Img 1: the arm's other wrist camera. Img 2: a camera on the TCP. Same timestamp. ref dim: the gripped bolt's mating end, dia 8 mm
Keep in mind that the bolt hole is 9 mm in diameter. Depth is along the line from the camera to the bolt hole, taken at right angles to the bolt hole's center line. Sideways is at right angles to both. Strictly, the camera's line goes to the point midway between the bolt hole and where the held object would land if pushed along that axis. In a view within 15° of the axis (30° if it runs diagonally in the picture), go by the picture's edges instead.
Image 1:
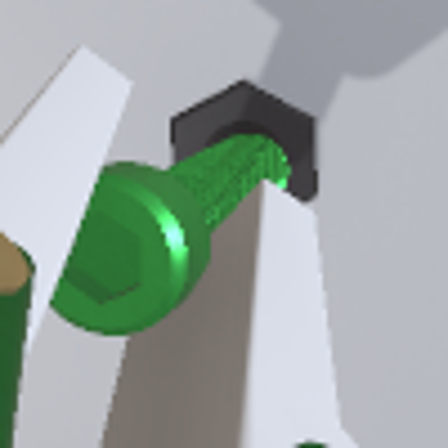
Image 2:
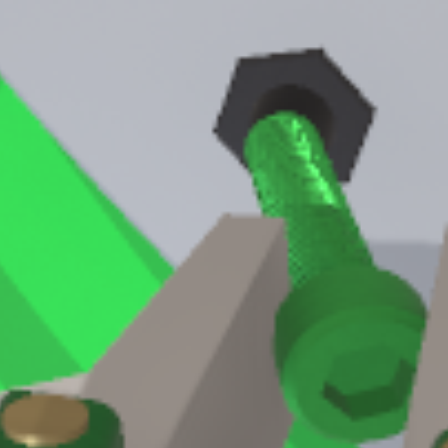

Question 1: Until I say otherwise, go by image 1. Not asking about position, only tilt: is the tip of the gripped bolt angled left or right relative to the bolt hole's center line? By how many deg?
right, 13°
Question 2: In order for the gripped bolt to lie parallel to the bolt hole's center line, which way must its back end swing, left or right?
right
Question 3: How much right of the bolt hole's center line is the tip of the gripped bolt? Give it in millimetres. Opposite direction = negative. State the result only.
1.0
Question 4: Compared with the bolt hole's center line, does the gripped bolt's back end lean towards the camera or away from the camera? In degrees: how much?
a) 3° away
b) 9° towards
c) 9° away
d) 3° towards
b
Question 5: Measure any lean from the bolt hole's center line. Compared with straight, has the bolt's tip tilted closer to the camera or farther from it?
Farther from the camera.
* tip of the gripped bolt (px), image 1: (252, 169)
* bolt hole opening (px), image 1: (243, 160)
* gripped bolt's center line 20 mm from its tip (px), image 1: (195, 203)
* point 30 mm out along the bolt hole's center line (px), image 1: (224, 279)
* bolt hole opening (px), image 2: (292, 124)
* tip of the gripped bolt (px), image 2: (282, 146)
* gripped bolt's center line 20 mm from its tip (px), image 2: (314, 237)
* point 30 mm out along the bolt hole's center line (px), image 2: (244, 259)
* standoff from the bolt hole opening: 3.6 mm
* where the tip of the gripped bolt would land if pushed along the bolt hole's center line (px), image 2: (287, 133)
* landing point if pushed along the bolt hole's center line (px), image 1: (253, 157)
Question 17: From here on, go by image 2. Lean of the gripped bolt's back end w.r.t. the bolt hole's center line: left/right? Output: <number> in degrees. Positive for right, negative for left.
15
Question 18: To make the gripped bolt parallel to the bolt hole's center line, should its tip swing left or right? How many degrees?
right, 15°
